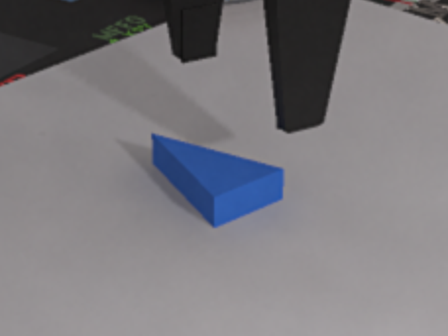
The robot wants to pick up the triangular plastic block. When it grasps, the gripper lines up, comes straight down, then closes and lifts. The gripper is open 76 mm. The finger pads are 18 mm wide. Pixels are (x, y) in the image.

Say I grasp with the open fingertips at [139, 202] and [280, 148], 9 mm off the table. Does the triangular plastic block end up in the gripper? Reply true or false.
true
